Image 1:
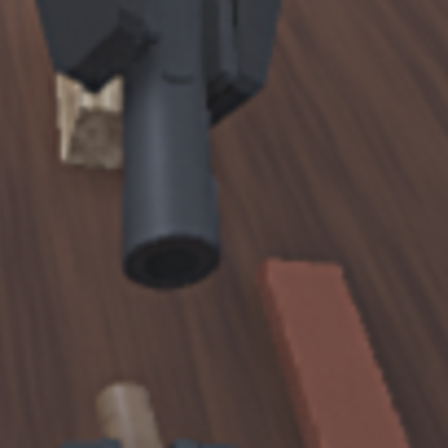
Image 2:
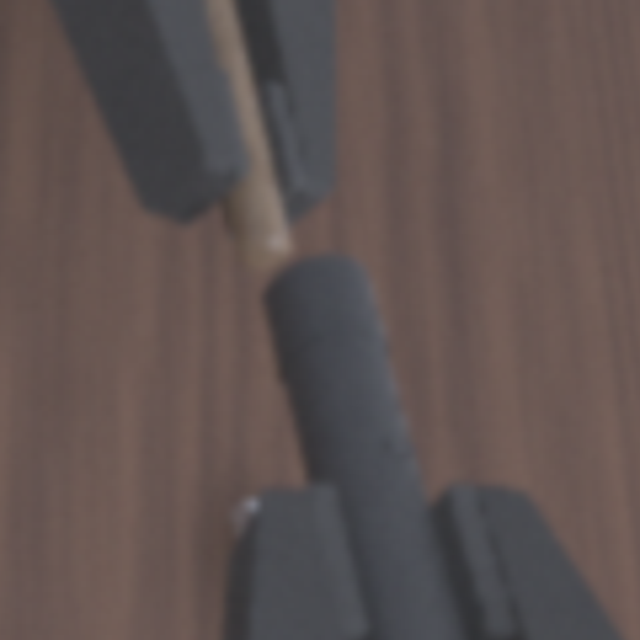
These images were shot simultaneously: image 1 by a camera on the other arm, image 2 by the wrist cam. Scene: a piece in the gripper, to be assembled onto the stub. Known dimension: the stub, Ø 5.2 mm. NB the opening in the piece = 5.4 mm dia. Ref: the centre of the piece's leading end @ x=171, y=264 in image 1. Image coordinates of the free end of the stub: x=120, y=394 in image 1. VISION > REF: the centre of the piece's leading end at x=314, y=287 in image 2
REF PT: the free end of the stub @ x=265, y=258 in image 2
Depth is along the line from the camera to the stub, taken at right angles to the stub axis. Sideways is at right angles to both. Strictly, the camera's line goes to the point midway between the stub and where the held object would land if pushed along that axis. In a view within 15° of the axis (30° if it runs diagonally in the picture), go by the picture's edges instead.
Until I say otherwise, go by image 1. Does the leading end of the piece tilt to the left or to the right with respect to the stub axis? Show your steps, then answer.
Leading end at x=171, y=264
30 mm back along its center line: x=160, y=53
If it were straight, that would be at x=116, y=76
The difference has a component of 48.5 px to the right
At about 9.5 px/mm, that's 48.5 / 9.5 = 5.1 mm
Its back end leans asin(5.1 / 30) = 10° that way, so its leading end points to the left
So: left

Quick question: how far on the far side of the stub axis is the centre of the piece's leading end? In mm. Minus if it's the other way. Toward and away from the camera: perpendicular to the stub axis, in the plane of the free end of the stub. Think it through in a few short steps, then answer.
Image 1: leading end at x=171, y=264, stub at x=120, y=394
Image 2: leading end at x=314, y=287, stub at x=265, y=258
Let g be the gap along the axis, d the offset away from image 1's camera, and s the offset to the right in image 1
s ≈ 7.9 mm
In image 1 it looks 11.9 mm out along the axis: 0.83 g - 0.56 d + 0.02 s = 11.9
In image 2 it looks 3.6 mm across the axis (right is positive): -0.96 d - 0.27 s = 3.6
Solving: g = 10.1 mm, d = -6.0 mm
So: -6.0

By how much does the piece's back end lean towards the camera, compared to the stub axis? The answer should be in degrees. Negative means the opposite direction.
3

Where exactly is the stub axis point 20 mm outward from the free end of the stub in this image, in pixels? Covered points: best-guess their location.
x=87, y=254

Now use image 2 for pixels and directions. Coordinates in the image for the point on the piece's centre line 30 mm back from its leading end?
x=382, y=558

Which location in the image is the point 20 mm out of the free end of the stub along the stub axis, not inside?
x=303, y=427

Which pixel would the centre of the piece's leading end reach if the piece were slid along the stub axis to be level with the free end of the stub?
x=292, y=199

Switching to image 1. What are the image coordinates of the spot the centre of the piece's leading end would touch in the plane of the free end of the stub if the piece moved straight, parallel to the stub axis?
x=193, y=341
